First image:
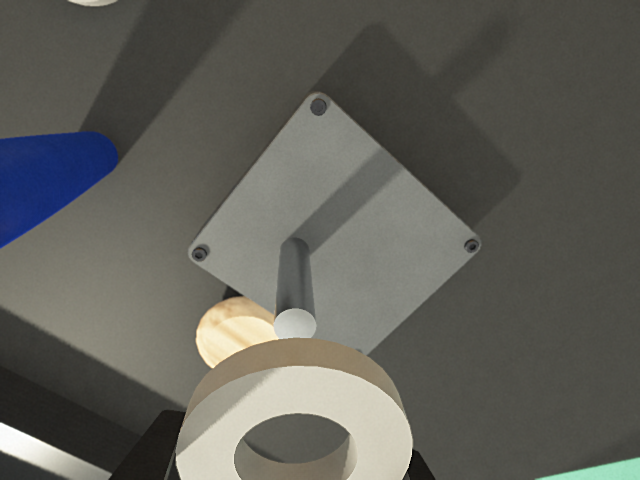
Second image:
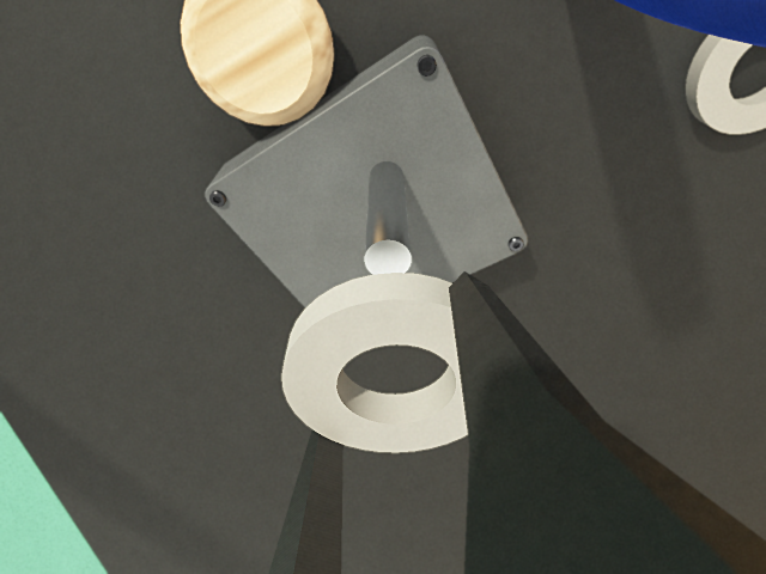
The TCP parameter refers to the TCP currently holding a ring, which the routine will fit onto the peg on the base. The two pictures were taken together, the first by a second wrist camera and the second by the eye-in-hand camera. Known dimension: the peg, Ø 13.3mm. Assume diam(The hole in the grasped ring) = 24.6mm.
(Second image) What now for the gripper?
It's lined up and straight, so guide it straight on.
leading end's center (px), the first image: (296, 424)
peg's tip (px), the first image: (294, 326)
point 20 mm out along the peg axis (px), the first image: (295, 372)
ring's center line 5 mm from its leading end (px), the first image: (296, 444)
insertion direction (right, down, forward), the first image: [-0.06, -0.39, 0.92]
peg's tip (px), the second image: (387, 260)
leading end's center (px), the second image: (395, 358)
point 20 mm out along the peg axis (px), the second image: (388, 304)
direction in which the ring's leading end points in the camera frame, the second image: [-0.01, -0.61, 0.80]
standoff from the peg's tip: 37.6 mm
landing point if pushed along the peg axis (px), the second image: (392, 261)
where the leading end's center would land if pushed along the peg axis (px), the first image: (295, 322)
